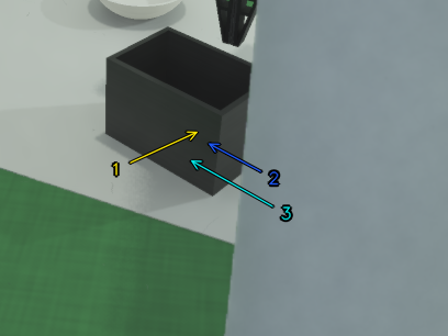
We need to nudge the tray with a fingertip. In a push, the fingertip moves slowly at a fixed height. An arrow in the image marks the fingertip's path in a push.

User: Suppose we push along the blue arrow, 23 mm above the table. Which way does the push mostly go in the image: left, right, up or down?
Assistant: left

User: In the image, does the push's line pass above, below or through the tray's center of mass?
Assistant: Below it

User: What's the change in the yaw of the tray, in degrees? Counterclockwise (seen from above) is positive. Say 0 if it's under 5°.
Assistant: -11
